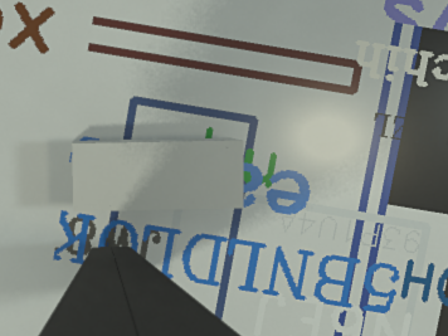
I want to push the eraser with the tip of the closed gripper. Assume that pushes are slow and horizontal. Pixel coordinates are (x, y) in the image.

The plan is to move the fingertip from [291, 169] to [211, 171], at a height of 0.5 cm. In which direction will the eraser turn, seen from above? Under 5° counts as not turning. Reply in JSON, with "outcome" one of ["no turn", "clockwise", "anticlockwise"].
{"outcome": "no turn"}

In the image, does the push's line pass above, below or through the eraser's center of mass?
Through it

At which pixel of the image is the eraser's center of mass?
[154, 173]
